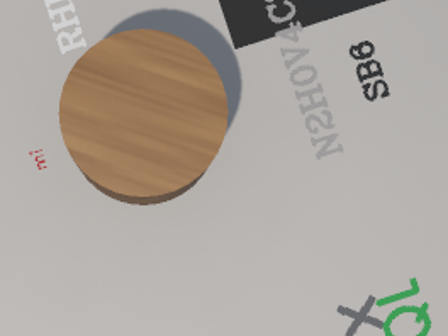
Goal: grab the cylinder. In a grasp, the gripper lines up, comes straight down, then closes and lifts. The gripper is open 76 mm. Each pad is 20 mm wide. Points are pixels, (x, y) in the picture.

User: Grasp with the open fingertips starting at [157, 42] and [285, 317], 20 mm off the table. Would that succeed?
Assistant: No
